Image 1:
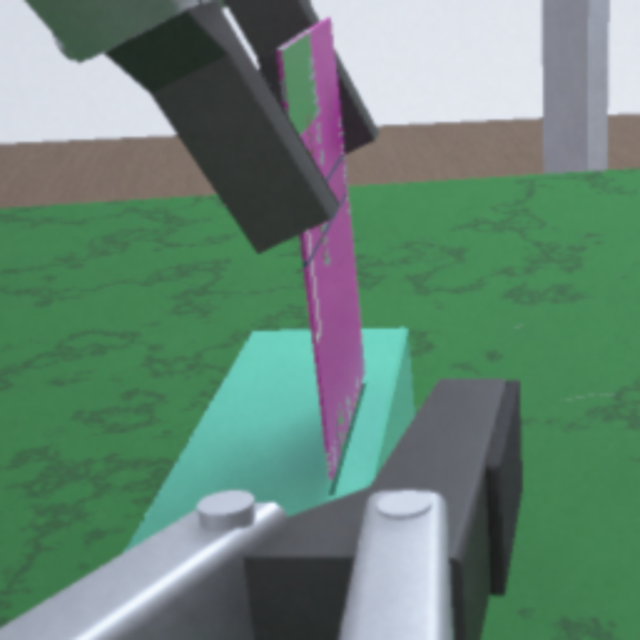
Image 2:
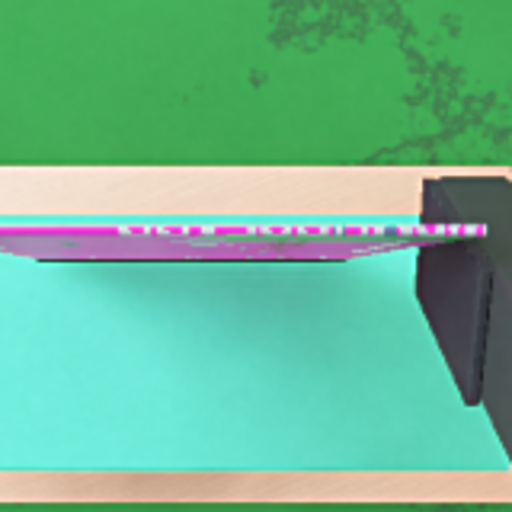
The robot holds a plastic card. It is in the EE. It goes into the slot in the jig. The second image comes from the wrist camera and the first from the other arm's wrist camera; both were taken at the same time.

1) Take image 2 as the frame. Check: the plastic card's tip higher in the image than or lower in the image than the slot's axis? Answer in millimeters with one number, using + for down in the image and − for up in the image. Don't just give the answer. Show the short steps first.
Tip at (191, 256), slot at (191, 257)
Gap along the axis ≈ 3.2 mm
Pushed straight in, it lands at (191, 256)
Its miss has a component of 1.0 px up in the image
Scale that way ≈ 5.73 px/mm
Offset = 1.0 / 5.73 = 0.2 mm
Final answer: -0.2

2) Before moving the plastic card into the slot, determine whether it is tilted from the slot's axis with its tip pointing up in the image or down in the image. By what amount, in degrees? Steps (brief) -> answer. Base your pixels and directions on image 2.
Tip at (191, 256)
50 mm back along its center line: (191, 245)
If it were straight, that would be at (194, 246)
The difference has a component of 1.4 px up in the image
At about 8.01 px/mm, that's 1.4 / 8.01 = 0.2 mm
Its tail end leans asin(0.2 / 50) = 0° that way
Final answer: 0°

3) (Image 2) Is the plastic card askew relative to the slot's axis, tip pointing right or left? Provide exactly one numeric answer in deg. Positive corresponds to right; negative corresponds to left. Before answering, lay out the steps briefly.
Tip at (191, 256)
50 mm back along its center line: (191, 245)
If it were straight, that would be at (194, 246)
The difference has a component of 2.1 px left
At about 8.0 px/mm, that's 2.1 / 8.0 = 0.3 mm
Its tail end leans asin(0.3 / 50) = 0° that way
Final answer: 0

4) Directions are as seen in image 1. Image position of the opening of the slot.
(349, 433)

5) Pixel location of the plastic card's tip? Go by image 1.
(348, 421)

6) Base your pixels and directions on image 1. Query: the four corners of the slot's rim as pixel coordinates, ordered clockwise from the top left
(361, 384), (366, 384), (335, 492), (329, 492)

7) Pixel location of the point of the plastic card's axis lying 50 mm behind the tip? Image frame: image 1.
(326, 210)

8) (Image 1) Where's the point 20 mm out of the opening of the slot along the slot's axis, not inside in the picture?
(340, 355)

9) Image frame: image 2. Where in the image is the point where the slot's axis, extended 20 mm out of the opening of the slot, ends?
(192, 254)

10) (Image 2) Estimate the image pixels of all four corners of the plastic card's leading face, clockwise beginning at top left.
(42, 253), (341, 253), (341, 259), (42, 259)

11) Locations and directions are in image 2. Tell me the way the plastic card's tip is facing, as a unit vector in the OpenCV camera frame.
[0.00, 0.09, 1.00]

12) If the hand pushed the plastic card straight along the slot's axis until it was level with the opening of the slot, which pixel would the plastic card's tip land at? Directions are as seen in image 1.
(350, 433)
